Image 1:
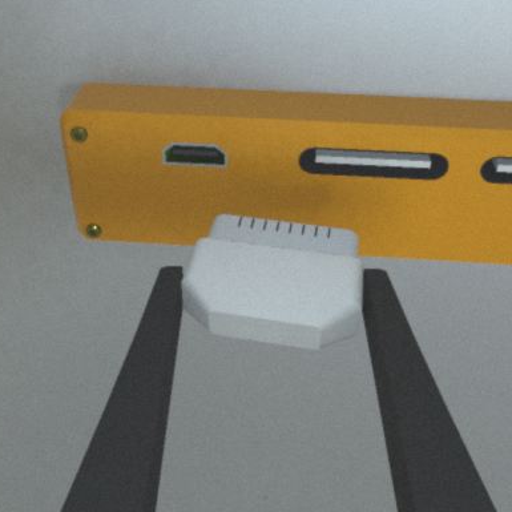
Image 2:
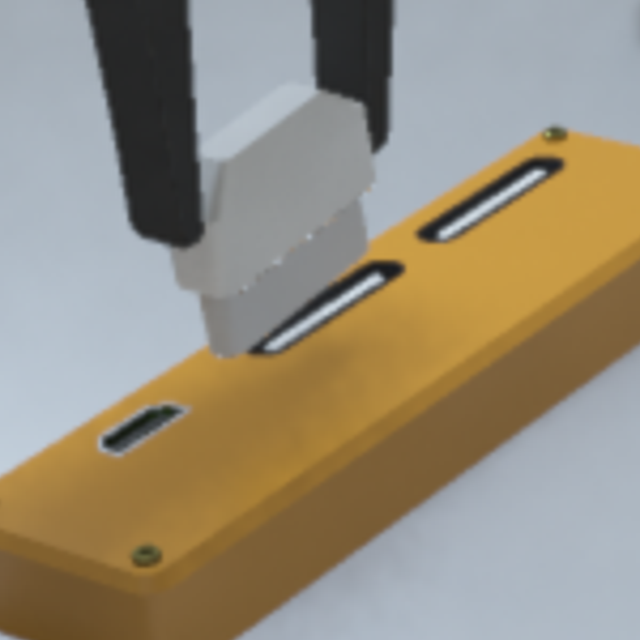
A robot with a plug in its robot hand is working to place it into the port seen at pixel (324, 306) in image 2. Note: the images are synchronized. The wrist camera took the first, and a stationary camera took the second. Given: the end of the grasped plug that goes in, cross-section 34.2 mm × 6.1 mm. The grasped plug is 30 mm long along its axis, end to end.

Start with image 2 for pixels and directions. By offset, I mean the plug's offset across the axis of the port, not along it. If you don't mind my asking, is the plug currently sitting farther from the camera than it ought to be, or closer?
closer
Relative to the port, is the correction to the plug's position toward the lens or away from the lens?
Away from the lens
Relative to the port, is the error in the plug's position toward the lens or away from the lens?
Toward the lens
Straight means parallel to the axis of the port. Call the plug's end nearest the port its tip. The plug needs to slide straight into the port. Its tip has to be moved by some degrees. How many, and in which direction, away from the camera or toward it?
5 degrees, toward the camera.
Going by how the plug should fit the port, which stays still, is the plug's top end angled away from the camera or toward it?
The top end is angled 5 degrees toward the camera.
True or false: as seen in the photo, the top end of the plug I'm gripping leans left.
True
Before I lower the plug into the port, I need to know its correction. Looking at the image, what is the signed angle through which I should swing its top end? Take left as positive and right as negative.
-4°
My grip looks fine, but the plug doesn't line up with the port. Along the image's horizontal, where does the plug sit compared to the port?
To the left of it.
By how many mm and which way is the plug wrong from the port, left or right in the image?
4.9 mm left
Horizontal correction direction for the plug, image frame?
right
